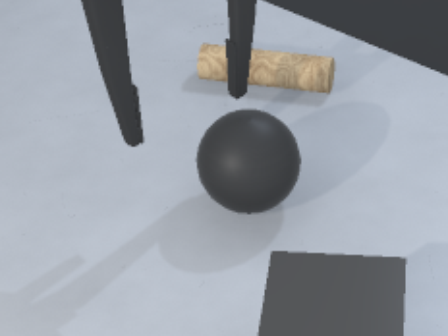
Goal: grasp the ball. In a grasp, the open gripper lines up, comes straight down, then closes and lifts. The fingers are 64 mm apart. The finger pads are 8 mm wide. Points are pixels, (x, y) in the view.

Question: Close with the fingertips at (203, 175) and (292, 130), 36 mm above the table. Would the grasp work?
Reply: Yes
